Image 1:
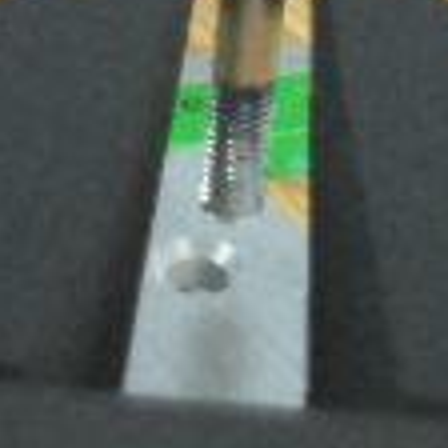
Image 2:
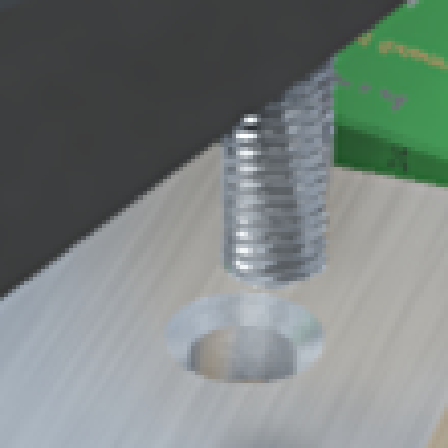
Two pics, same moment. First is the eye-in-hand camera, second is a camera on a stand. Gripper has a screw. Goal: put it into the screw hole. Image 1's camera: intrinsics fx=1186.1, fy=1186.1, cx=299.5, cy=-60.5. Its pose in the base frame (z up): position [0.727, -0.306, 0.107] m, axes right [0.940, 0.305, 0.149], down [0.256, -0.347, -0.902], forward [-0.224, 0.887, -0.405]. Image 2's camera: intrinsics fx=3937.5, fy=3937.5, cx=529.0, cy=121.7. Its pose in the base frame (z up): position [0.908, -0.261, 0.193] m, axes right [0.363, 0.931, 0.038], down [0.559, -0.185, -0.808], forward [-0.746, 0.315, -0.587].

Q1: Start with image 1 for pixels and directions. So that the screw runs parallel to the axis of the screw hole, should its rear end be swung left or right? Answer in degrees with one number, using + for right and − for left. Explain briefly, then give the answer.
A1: Leading end at [231, 208]
20 mm back along its center line: [245, 62]
If it were straight, that would be at [245, 62]
The difference has a component of 0.0 px right
At about 8.51 px/mm, that's 0.0 / 8.51 = 0.0 mm
Its rear end leans asin(0.0 / 20) = 0° that way
So: 0

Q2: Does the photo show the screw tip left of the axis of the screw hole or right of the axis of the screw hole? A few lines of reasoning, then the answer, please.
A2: Leading end at [231, 208], screw hole at [197, 264]
Gap along the axis ≈ 8.9 mm
Pushed straight in, it lands at [225, 268]
Its miss has a component of 28.4 px right
Scale that way ≈ 7.95 px/mm
Offset = 28.4 / 7.95 = 3.6 mm
So: right
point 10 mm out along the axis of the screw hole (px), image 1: [203, 196]
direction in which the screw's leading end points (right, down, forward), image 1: [-0.10, 0.93, 0.35]
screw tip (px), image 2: [273, 260]
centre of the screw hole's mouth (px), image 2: [244, 337]
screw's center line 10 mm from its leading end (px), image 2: [277, 143]
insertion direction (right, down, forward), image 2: [-0.06, 0.85, 0.52]
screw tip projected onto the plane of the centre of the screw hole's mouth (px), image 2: [270, 360]

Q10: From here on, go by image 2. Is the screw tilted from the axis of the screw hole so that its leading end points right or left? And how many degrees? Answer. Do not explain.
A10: 0°
